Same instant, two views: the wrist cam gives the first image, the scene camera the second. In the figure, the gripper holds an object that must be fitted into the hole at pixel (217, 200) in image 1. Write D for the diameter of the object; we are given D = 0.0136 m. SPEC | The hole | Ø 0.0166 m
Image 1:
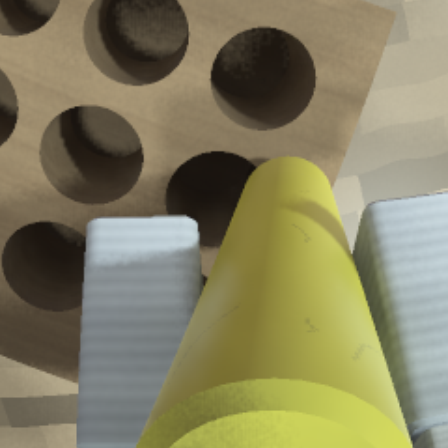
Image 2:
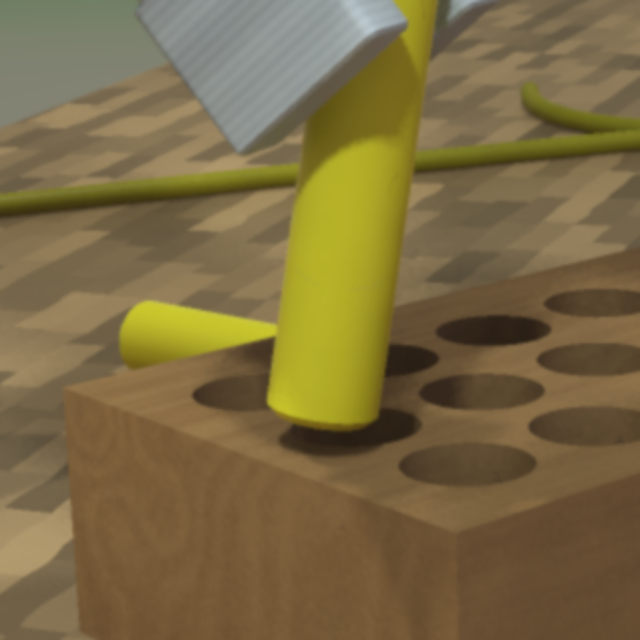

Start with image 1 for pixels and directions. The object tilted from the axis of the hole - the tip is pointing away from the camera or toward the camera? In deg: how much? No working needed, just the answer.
Away, 9°
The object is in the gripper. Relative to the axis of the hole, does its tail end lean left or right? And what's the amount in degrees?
Left, 6°
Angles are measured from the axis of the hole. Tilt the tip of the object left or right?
Left
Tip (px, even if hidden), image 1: [287, 197]
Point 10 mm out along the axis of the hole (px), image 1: [220, 220]
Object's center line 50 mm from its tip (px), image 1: [283, 295]
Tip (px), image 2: [321, 417]
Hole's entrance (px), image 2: [356, 426]
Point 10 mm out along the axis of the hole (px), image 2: [353, 350]
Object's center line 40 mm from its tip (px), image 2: [366, 92]
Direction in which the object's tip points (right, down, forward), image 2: [-0.15, 0.97, 0.21]
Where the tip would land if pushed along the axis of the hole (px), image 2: [322, 451]
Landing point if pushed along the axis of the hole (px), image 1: [284, 189]
